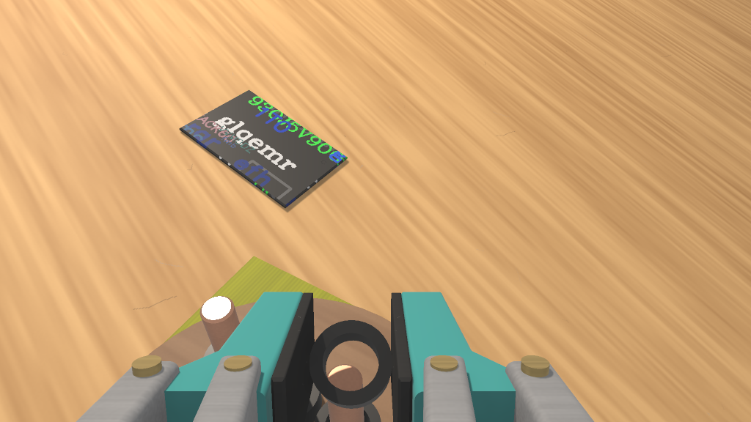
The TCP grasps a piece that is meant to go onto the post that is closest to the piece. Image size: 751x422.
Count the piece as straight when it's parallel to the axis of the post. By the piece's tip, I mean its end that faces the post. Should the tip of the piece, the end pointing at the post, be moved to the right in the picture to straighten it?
No
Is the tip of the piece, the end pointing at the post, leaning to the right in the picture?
Yes
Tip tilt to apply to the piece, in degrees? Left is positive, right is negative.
+2°
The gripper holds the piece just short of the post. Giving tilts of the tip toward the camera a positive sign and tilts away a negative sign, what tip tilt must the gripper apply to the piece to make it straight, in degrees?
+21°
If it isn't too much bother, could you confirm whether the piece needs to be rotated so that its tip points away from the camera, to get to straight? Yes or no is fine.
No
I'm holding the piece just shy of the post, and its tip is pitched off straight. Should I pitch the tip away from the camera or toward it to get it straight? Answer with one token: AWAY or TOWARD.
TOWARD
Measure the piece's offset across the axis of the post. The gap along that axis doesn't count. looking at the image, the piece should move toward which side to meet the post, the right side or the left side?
the left side
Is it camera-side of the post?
No.
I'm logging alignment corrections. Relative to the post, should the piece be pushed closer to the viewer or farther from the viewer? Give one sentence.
It should be pushed closer to the viewer.
